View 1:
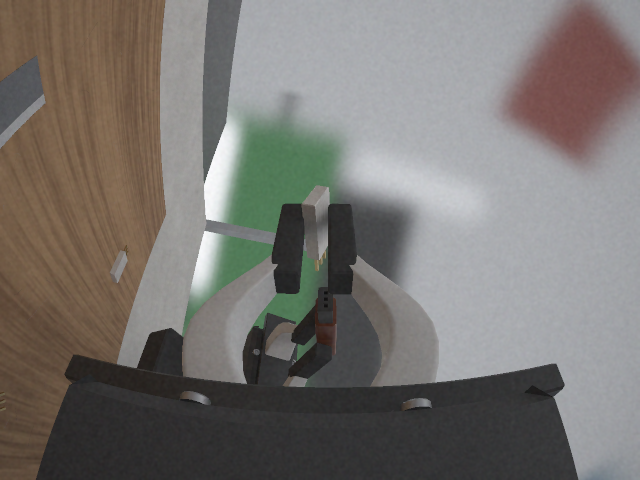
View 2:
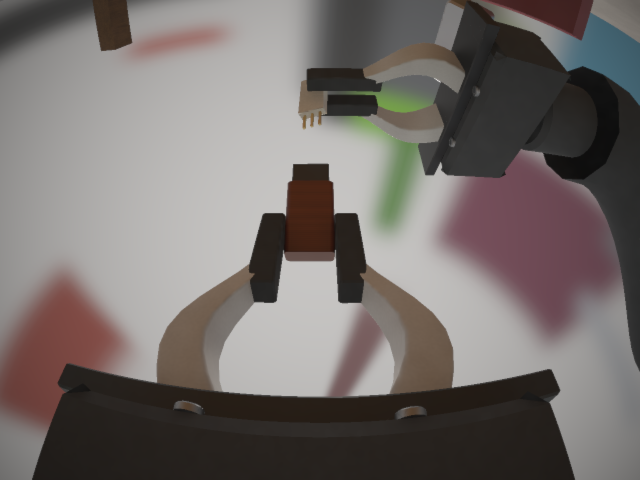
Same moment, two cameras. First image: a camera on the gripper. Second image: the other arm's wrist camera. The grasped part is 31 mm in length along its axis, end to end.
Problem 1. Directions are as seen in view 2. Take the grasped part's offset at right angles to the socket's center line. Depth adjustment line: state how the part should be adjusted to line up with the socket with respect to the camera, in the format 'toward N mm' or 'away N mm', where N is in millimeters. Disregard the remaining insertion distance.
away 1 mm
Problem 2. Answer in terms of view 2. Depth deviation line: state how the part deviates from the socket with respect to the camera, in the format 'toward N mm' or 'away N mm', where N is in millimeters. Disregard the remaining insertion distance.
toward 1 mm
